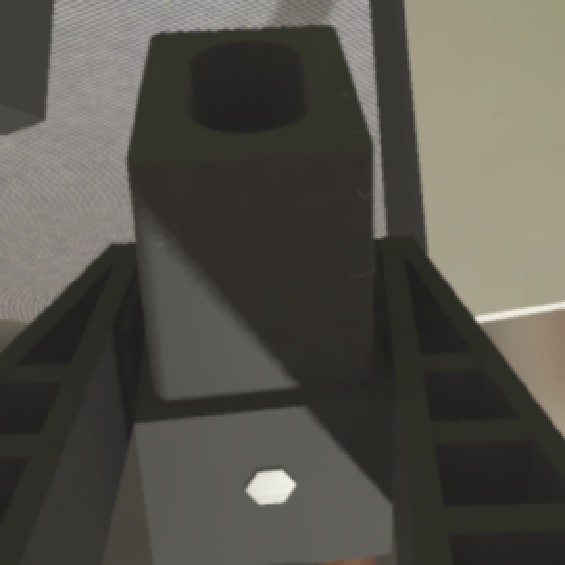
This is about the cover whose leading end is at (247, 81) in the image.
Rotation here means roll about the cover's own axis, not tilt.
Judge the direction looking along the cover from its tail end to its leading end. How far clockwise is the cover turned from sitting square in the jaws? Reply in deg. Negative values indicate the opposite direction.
+6
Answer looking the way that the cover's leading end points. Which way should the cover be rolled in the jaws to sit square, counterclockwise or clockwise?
Counterclockwise
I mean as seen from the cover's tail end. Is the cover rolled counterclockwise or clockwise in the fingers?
Clockwise
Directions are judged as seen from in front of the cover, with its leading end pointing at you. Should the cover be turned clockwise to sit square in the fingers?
Yes
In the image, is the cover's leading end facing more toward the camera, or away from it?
Toward
